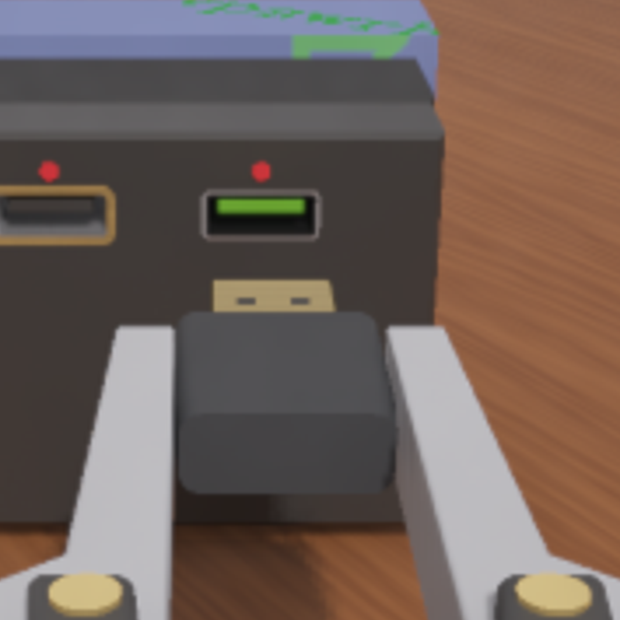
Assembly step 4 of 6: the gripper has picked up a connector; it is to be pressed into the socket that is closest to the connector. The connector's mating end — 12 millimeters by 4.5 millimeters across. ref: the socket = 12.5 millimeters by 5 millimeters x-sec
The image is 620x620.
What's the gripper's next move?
It's lined up and straight, so slide it straight in.
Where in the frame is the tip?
(270, 301)
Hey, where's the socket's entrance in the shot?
(260, 215)
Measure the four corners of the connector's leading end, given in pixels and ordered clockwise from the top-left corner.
(211, 280), (330, 280), (329, 321), (210, 321)
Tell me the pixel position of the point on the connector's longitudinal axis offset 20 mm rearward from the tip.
(279, 381)
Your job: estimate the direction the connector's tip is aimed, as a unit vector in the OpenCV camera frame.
[0.00, -0.41, 0.91]
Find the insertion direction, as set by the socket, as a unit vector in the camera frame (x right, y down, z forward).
[0.00, -0.41, 0.91]
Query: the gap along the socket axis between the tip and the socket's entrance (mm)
27.0 mm
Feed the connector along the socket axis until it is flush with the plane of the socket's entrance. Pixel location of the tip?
(260, 216)
